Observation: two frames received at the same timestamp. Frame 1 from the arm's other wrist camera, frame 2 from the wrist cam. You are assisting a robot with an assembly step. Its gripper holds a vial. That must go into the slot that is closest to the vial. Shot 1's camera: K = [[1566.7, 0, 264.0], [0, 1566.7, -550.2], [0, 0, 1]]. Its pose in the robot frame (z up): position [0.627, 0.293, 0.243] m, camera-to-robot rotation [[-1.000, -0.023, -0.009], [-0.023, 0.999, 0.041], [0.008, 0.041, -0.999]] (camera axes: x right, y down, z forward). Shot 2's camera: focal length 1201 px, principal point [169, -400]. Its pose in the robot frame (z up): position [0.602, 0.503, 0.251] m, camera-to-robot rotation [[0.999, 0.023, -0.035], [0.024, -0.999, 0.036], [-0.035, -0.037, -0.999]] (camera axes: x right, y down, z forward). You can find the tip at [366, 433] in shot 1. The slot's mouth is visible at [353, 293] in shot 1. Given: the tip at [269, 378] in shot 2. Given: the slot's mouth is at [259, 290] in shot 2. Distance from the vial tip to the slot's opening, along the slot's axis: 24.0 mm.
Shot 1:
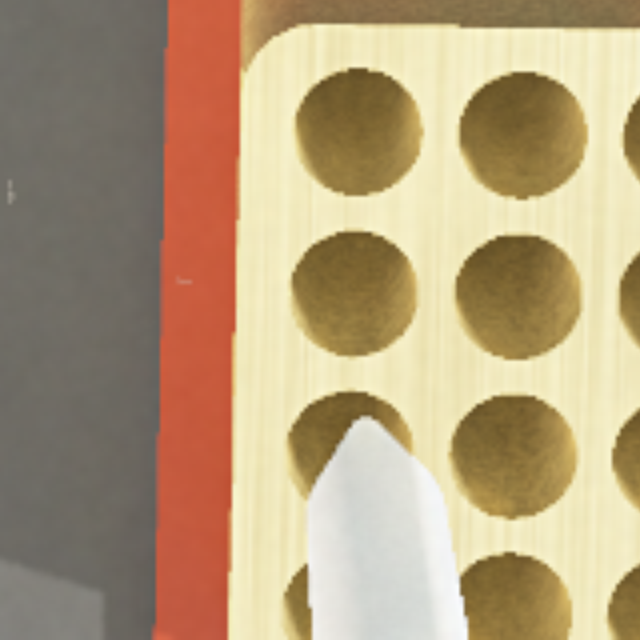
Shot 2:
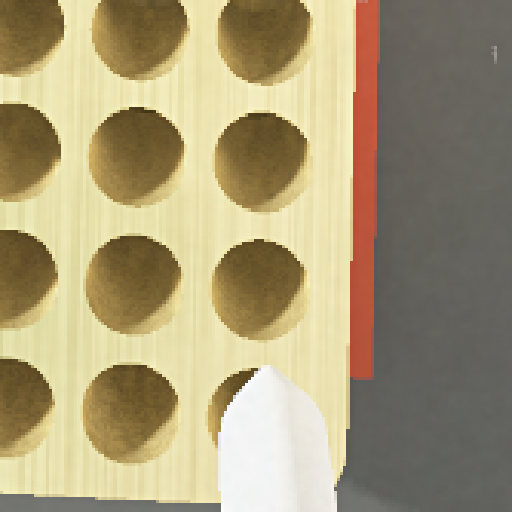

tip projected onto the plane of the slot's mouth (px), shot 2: [261, 284]
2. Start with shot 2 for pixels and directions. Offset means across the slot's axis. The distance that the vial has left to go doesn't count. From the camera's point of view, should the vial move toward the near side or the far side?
Toward the far side.
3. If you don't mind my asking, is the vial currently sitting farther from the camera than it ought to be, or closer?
closer
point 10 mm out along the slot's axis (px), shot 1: [359, 344]
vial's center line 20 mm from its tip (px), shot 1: [382, 577]
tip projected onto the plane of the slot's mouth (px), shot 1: [351, 300]
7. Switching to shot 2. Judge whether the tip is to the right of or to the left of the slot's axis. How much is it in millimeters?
right, 0.3 mm
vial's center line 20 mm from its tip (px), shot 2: [276, 479]
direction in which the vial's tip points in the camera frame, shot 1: [-0.01, -0.04, 1.00]
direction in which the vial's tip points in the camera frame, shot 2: [0.04, 0.03, 1.00]
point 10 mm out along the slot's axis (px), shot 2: [262, 326]
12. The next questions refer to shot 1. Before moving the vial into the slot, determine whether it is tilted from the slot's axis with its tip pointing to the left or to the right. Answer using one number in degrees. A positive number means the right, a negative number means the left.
-0.3
